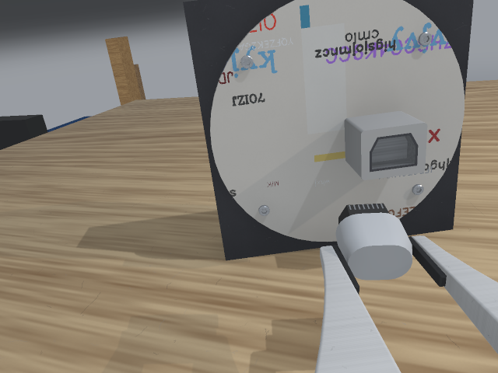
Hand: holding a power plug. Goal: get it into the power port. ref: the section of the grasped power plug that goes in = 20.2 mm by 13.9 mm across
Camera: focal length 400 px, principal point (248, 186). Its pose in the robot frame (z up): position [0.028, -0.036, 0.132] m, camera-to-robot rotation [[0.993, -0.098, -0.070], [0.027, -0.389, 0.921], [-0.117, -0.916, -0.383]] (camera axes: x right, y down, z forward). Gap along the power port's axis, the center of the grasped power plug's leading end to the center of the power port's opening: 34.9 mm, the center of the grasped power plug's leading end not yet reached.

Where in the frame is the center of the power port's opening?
(393, 152)

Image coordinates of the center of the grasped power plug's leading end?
(364, 218)

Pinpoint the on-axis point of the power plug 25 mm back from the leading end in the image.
(378, 258)

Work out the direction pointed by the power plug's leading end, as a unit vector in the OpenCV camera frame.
[0.06, -0.48, 0.87]

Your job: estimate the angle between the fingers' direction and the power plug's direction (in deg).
10°

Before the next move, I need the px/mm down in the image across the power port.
2.1

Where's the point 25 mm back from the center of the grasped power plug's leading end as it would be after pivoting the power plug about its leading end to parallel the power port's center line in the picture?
(388, 251)

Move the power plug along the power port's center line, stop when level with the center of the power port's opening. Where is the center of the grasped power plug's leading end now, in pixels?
(340, 185)

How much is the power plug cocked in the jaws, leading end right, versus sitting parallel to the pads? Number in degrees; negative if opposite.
8

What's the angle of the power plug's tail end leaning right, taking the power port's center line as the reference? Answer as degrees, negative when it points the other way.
-7

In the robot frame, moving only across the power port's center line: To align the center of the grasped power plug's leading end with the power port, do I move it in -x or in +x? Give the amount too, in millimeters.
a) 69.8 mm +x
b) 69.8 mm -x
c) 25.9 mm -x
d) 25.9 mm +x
d

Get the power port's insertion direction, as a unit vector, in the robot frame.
[-0.09, 1.00, 0.00]

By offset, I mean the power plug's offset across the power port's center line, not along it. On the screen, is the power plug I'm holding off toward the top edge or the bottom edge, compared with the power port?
bottom

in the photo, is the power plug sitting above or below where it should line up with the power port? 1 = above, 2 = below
2

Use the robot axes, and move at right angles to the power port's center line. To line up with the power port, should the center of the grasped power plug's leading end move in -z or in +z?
+z

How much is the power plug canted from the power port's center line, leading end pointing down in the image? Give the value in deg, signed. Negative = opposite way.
-7

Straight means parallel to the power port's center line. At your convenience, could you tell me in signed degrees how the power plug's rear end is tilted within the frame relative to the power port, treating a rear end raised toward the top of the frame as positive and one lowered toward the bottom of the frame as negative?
-7°

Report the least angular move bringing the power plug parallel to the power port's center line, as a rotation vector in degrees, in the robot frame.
[-6, -1, 8]
